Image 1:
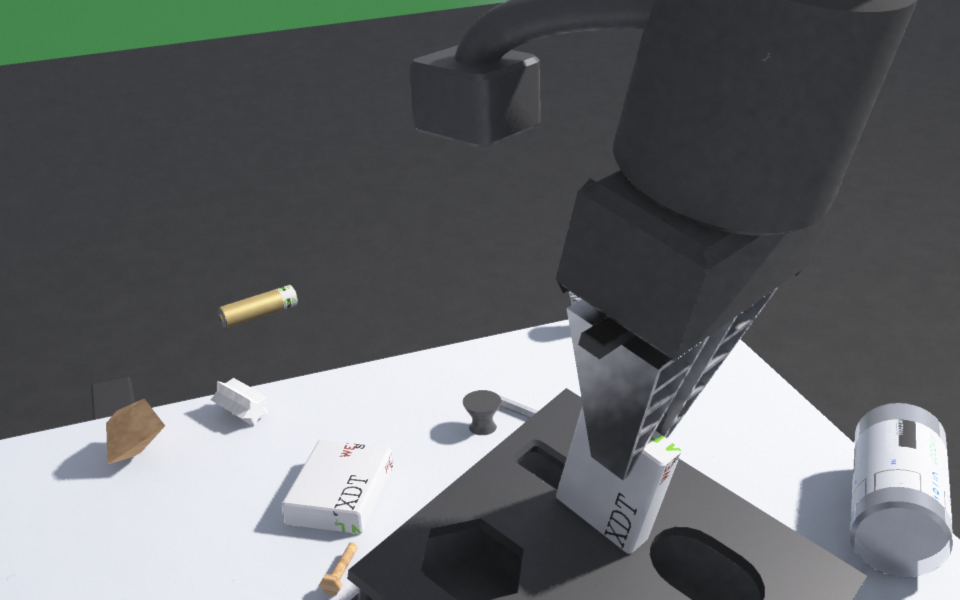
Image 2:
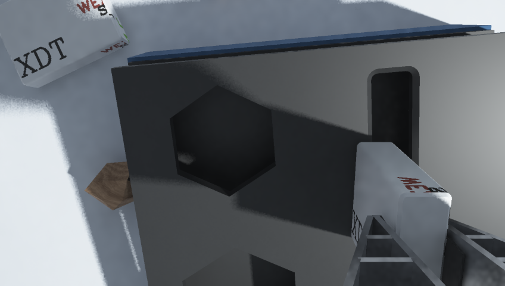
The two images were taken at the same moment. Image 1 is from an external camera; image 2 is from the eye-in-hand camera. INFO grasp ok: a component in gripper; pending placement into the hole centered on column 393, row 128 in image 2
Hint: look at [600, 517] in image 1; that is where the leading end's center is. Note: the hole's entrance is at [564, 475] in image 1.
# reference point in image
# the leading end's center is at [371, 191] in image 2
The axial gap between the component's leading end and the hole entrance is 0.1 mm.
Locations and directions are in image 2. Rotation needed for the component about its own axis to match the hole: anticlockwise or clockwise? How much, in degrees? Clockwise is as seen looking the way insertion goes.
Anticlockwise, 5 deg

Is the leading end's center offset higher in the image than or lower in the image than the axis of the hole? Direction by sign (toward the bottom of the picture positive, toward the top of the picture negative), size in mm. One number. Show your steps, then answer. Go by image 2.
Leading end at [371, 191], hole at [393, 128]
Gap along the axis ≈ 0.1 mm
Pushed straight in, it lands at [371, 191]
Its miss has a component of 63.2 px toward the bottom of the picture
Scale that way ≈ 2.5 px/mm
Offset = 63.2 / 2.5 = 25.3 mm
Answer: 25.3

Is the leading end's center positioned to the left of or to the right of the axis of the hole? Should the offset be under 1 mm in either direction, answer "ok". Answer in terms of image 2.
Left
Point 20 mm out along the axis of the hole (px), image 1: [574, 442]
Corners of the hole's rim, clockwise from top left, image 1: [515, 458], [536, 441], [613, 492], [594, 511]
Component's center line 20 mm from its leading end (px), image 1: [611, 485]
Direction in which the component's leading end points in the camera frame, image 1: [-0.16, 0.78, 0.61]
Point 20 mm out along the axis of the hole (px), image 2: [411, 142]
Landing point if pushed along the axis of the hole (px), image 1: [600, 518]

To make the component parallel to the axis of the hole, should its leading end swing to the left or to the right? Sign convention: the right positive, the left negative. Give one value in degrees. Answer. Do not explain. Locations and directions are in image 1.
0

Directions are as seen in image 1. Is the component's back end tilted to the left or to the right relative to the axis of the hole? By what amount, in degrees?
0 deg

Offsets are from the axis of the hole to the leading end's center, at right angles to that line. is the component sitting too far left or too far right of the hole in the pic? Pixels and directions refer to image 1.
too far right

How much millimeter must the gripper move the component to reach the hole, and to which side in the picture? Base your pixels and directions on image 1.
19.9 mm to the left

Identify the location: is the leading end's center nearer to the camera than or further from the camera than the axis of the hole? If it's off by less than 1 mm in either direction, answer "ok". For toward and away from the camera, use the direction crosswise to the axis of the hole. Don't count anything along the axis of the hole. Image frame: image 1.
Nearer

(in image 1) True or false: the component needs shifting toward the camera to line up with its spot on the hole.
False
